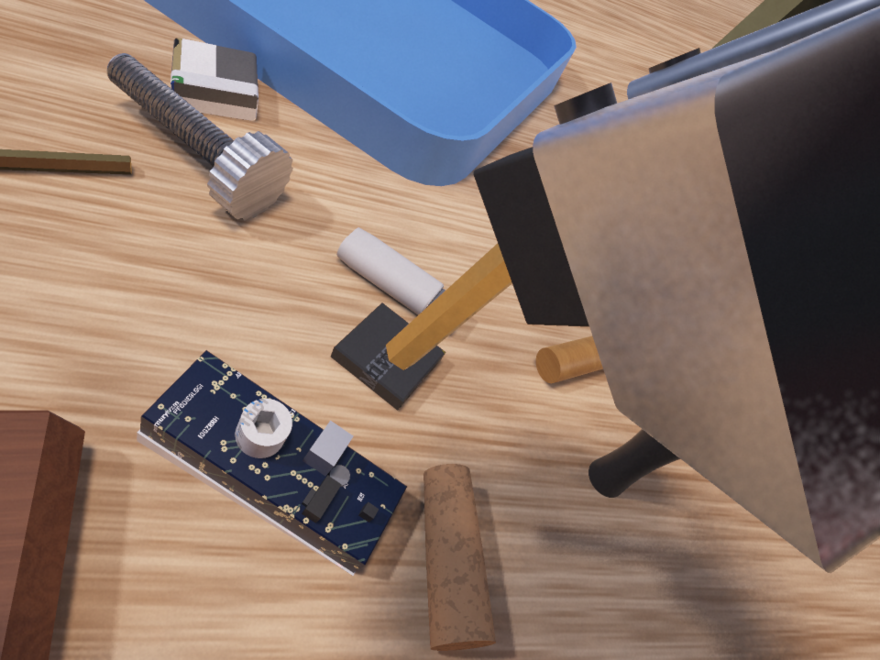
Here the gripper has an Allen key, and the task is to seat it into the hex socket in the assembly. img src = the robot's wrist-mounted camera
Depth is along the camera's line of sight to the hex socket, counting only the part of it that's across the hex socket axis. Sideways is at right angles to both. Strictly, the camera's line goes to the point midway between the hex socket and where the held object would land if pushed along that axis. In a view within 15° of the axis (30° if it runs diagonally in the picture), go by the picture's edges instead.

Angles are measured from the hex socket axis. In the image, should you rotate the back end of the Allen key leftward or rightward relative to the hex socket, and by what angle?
Leftward, 9.4°

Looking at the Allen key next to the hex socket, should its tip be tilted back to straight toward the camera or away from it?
Its tip should be tilted back away from the camera.

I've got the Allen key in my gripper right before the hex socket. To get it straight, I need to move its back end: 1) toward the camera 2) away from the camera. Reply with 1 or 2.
1

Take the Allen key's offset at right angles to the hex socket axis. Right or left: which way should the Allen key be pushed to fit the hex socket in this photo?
It should be pushed to the left.

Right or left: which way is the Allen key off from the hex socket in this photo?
It's off to the right.

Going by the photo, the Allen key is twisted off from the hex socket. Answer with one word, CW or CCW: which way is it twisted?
CW

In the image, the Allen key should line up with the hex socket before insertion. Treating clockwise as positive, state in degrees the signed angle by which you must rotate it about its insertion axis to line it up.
-20.4°

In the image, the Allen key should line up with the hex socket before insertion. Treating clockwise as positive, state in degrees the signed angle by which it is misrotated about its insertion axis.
+20.4°
